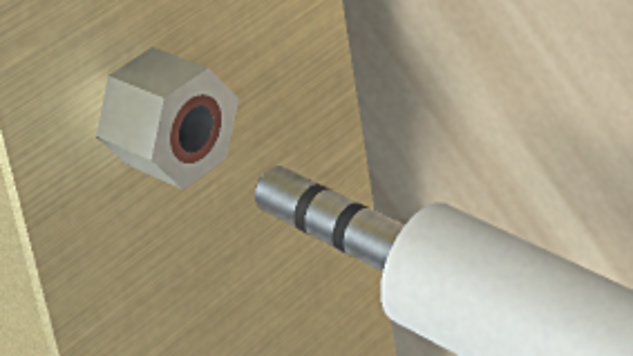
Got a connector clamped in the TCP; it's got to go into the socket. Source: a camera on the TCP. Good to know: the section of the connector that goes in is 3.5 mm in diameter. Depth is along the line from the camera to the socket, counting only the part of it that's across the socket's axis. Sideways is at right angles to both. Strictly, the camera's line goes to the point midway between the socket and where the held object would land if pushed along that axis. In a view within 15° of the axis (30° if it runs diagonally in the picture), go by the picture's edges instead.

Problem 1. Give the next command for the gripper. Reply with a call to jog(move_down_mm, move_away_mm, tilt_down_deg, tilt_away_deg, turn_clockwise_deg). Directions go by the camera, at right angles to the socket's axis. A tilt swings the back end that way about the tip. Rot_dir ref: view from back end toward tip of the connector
jog(-1.8, 1.4, -3, -3, 0)

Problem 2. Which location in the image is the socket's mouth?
(195, 129)

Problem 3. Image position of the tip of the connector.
(266, 185)

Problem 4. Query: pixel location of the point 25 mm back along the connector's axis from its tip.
(561, 331)

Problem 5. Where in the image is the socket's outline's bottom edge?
(186, 151)

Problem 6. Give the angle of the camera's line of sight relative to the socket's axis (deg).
49°

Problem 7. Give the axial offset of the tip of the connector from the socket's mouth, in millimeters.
9.4 mm

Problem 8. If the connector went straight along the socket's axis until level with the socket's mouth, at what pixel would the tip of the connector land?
(175, 146)

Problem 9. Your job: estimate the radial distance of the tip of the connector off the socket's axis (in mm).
2.3 mm
